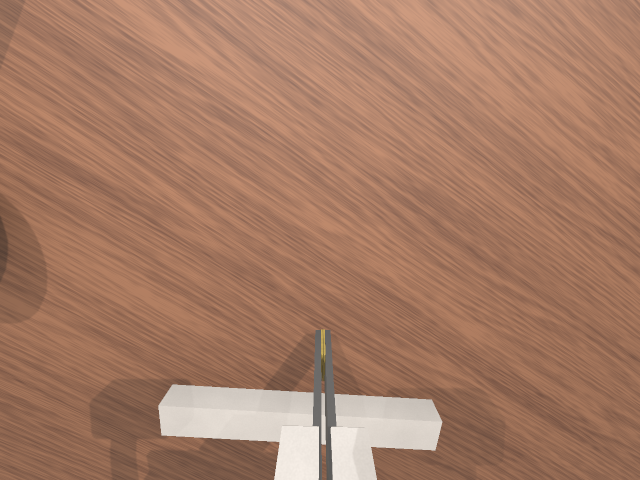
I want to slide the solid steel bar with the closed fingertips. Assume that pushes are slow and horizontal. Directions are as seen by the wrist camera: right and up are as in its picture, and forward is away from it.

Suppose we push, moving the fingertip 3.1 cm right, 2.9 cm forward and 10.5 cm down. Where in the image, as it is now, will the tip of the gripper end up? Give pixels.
(367, 476)

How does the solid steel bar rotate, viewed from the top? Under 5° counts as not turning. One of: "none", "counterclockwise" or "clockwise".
clockwise
